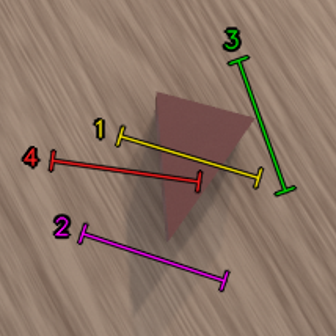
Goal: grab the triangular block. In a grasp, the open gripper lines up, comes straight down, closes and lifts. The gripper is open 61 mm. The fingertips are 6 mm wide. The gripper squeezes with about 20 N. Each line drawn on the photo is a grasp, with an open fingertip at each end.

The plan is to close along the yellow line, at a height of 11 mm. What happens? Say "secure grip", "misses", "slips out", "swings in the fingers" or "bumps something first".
secure grip
